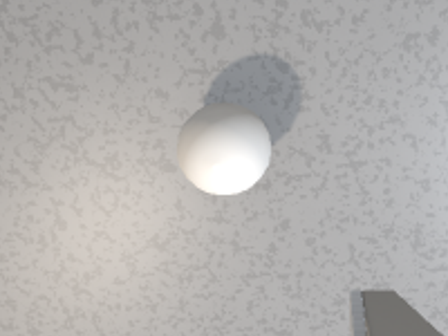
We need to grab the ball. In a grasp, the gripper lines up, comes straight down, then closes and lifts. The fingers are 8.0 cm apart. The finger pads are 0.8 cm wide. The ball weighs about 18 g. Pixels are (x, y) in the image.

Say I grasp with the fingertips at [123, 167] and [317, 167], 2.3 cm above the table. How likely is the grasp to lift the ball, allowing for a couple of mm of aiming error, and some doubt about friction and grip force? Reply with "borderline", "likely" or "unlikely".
likely
